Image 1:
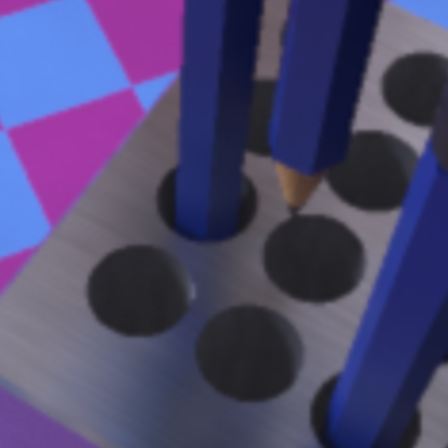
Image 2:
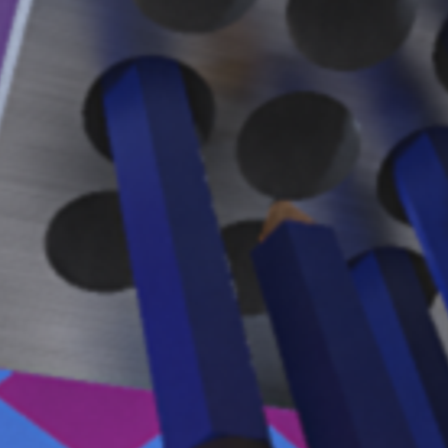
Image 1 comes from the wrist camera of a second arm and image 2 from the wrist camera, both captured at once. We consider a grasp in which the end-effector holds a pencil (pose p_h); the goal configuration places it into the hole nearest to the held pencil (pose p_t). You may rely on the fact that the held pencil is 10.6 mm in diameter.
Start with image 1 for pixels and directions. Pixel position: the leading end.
[293, 213]
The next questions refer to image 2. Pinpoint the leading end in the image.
[277, 199]
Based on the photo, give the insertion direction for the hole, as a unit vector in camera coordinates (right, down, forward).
[-0.22, -0.66, 0.72]
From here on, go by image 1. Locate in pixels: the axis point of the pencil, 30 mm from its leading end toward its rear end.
[326, 43]
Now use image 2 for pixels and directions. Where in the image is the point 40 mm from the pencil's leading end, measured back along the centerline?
[346, 404]
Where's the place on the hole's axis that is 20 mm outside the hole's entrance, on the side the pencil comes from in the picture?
[331, 245]
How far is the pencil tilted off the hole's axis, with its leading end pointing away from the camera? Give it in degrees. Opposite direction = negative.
5
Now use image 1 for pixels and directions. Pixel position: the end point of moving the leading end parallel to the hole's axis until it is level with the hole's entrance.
[285, 252]
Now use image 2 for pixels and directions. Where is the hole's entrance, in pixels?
[298, 147]
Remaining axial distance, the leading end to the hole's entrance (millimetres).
10.1 mm
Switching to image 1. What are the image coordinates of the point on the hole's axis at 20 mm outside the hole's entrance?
[335, 176]
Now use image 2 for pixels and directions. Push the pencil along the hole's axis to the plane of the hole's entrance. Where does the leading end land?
[262, 151]
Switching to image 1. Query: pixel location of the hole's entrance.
[314, 257]
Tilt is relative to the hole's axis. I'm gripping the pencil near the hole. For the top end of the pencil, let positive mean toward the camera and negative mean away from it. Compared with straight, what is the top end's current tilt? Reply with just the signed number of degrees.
-5
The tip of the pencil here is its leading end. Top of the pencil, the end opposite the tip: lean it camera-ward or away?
Camera-ward
